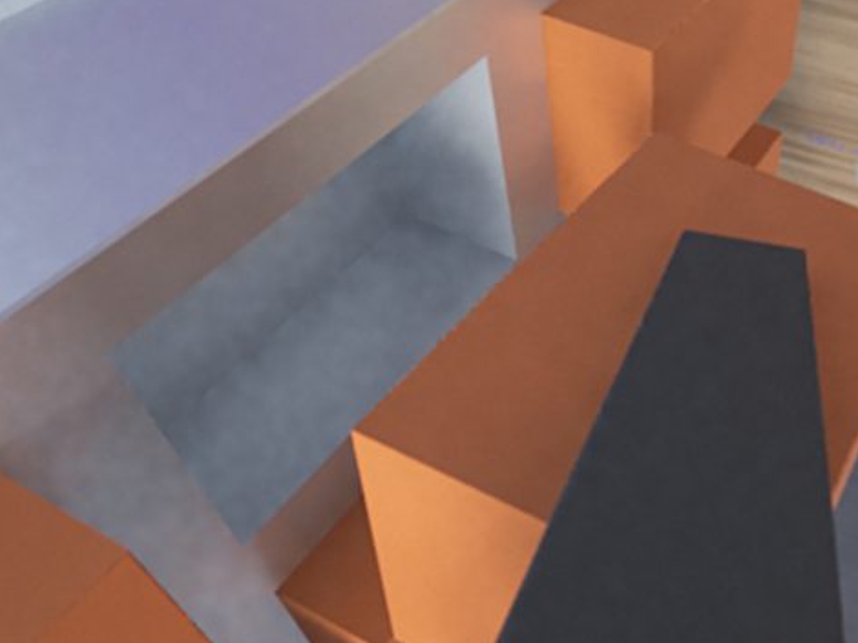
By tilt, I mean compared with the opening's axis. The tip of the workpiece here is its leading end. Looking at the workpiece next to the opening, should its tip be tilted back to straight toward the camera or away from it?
Its tip should be tilted back away from the camera.
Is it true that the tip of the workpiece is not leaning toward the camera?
No
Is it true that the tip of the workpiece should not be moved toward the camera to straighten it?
Yes
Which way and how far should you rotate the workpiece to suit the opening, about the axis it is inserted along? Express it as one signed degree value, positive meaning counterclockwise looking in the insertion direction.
+6.6°
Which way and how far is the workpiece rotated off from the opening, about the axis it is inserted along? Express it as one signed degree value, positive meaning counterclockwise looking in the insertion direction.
-6.6°
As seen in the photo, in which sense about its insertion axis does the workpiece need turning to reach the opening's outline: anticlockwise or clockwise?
anticlockwise
